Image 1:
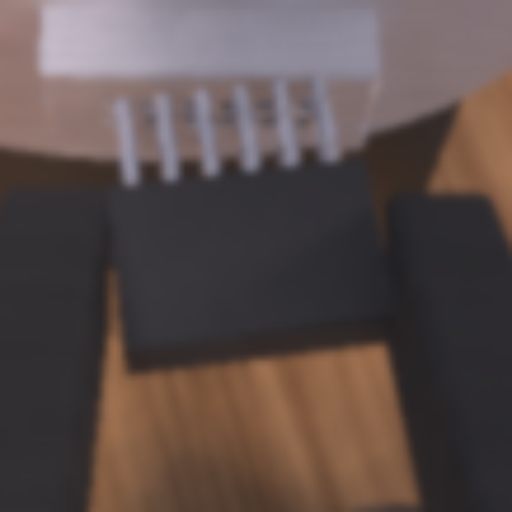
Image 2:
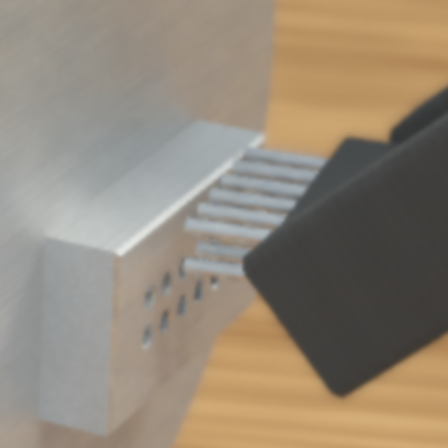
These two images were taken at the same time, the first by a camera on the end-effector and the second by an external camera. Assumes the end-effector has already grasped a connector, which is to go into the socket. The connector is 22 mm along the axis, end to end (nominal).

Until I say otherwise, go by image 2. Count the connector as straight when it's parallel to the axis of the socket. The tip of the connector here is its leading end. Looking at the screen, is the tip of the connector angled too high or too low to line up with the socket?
Too low
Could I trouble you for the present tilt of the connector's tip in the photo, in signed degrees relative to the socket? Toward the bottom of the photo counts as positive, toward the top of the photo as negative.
+4°
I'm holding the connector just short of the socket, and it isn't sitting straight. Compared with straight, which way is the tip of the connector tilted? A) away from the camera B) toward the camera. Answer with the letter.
B
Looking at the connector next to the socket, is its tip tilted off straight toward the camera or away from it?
Its tip is tilted off toward the camera.
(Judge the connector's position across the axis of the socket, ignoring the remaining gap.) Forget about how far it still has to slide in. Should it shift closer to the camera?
No
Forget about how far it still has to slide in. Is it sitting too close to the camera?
Yes
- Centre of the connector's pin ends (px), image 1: [220, 99]
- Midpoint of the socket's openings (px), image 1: [208, 114]
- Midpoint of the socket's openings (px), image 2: [192, 279]
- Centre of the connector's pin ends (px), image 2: [216, 207]
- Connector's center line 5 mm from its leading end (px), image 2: [272, 216]
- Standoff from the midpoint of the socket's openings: 1.4 mm
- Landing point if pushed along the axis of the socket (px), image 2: [200, 204]
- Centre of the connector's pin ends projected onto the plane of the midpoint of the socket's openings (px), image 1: [220, 84]
